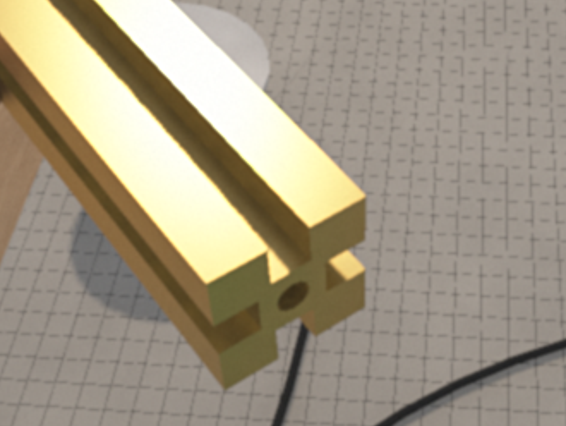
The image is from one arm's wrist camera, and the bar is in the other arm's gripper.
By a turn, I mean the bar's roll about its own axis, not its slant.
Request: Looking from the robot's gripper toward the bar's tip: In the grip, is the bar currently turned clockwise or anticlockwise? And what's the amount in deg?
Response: 24 deg anticlockwise
